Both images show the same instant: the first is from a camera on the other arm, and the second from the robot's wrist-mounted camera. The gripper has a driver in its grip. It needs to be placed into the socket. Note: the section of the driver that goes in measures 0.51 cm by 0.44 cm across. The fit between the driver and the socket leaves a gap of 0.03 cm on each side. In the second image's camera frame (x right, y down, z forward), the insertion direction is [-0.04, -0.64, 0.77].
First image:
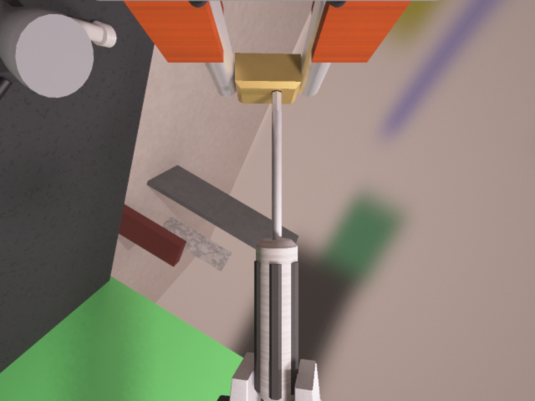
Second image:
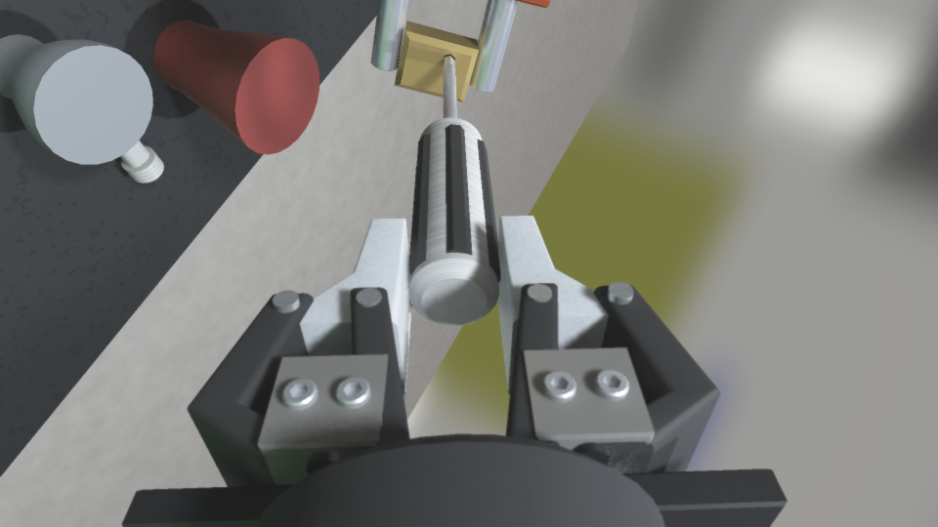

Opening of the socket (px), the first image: (276, 92)
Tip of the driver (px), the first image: (276, 92)
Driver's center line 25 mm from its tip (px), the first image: (276, 141)
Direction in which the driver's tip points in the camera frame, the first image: [0.00, -1.00, 0.03]
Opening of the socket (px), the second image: (449, 60)
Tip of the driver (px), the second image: (448, 61)
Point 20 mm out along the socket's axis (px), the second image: (449, 78)
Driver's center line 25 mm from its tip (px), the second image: (449, 84)
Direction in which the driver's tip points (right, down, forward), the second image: [-0.04, -0.64, 0.77]
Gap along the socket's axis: 0.2 mm
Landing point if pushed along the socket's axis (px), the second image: (448, 61)
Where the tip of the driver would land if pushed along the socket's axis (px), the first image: (276, 92)
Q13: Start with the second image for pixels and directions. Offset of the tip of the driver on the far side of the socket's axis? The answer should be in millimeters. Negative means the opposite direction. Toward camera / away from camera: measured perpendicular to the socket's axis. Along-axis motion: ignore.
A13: 0.3
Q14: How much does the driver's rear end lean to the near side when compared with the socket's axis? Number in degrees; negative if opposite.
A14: 0
